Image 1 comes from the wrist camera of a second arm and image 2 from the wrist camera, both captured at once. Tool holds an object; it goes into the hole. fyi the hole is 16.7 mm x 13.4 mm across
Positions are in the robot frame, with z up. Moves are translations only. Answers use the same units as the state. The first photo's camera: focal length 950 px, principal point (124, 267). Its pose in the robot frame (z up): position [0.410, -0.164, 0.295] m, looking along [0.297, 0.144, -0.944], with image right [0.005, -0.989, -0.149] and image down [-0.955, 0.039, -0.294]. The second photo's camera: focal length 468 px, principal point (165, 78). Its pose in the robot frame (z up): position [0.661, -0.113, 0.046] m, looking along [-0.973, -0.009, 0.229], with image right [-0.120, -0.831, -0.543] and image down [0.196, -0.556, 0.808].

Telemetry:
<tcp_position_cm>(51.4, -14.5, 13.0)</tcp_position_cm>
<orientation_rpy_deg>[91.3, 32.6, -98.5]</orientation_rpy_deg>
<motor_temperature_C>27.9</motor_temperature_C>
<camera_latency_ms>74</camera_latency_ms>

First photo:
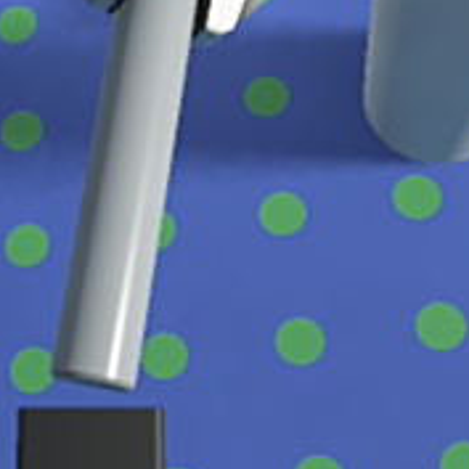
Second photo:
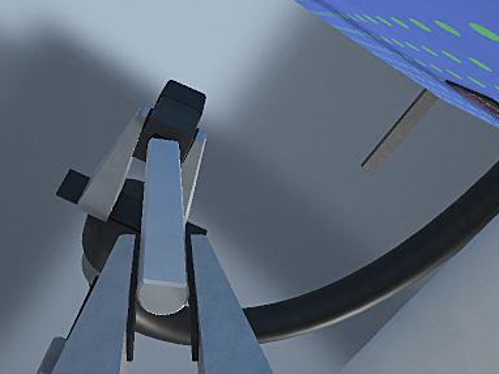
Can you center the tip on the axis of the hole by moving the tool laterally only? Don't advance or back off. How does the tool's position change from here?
(0.0, 0.0, 0.2)
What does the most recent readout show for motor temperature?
27.9 C
